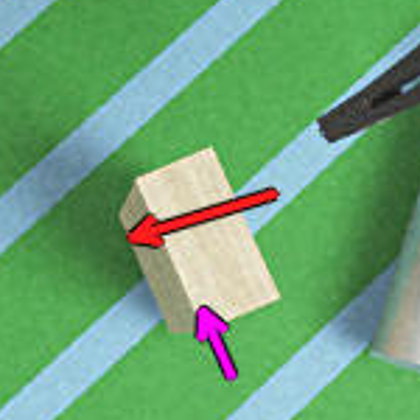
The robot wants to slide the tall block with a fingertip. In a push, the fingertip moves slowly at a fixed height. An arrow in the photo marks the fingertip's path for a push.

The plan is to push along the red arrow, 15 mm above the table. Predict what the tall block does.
It slides, and turns counterclockwise by about 55° (seen from above).

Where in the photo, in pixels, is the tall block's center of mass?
(189, 251)

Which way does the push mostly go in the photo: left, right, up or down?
left
